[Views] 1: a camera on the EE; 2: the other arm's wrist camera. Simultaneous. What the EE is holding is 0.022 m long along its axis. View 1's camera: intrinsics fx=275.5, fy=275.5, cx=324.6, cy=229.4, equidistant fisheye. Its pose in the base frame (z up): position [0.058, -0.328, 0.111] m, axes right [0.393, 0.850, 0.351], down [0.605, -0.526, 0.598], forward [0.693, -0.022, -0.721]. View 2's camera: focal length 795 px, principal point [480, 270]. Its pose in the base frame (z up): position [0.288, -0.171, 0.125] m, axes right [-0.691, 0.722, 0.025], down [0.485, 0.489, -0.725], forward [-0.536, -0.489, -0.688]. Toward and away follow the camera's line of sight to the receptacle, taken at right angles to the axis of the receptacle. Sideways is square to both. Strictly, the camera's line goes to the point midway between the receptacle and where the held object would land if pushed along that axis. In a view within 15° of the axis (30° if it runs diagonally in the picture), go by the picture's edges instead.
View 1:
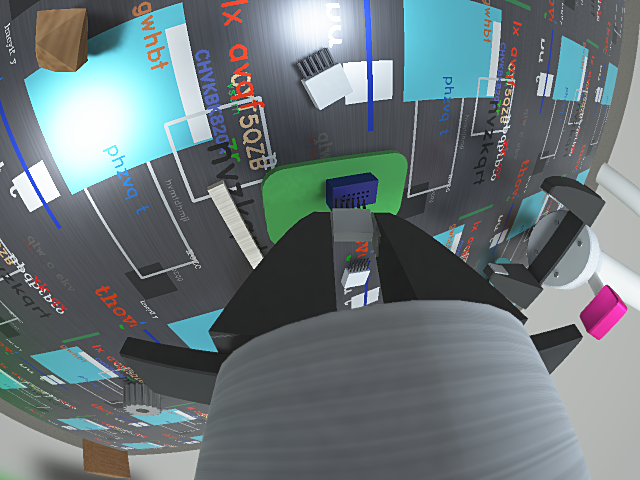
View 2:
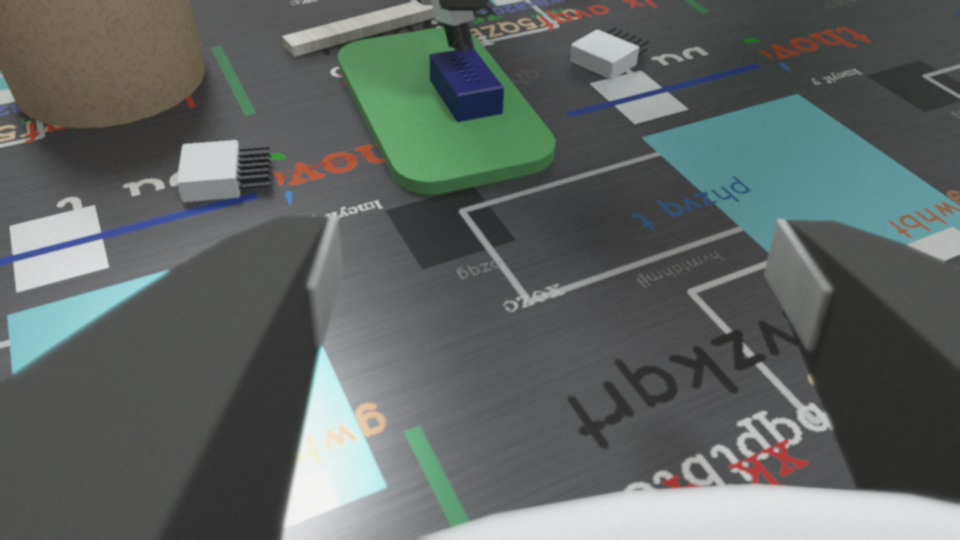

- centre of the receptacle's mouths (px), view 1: [355, 196]
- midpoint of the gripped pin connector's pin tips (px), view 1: [349, 201]
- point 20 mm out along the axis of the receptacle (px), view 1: [376, 220]
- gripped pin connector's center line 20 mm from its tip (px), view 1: [352, 234]
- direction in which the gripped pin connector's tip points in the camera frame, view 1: [0.00, -0.74, 0.68]
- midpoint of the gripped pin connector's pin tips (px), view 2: [461, 48]
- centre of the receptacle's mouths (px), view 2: [465, 69]
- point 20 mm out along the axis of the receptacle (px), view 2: [466, 0]
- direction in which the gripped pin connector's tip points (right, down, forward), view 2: [0.23, 0.87, 0.44]
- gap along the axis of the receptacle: 4 mm
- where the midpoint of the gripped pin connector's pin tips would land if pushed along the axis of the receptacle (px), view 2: [461, 60]
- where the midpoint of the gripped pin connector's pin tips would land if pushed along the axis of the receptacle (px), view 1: [346, 197]
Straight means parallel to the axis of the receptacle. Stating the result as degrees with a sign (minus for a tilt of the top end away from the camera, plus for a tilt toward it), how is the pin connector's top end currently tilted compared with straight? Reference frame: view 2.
-17°
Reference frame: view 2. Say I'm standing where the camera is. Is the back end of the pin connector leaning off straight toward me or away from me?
Away
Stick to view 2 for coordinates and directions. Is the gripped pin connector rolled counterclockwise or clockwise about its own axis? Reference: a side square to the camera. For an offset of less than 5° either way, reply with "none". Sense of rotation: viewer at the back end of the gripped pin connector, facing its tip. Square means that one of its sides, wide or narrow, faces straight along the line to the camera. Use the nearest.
counterclockwise
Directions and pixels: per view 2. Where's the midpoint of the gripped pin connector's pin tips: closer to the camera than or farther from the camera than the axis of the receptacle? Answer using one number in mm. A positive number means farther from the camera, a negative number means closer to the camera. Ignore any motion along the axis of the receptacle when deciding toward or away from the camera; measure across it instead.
+5
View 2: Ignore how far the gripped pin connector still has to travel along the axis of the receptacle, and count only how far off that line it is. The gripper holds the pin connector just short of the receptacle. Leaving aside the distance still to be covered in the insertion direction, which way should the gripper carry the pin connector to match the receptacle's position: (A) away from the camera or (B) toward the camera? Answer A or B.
B
